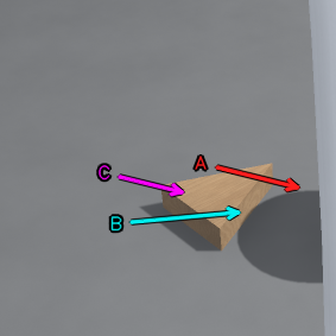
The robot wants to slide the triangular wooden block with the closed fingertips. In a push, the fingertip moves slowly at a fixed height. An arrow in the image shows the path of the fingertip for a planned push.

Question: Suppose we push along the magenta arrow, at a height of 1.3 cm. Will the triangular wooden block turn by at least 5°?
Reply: Yes
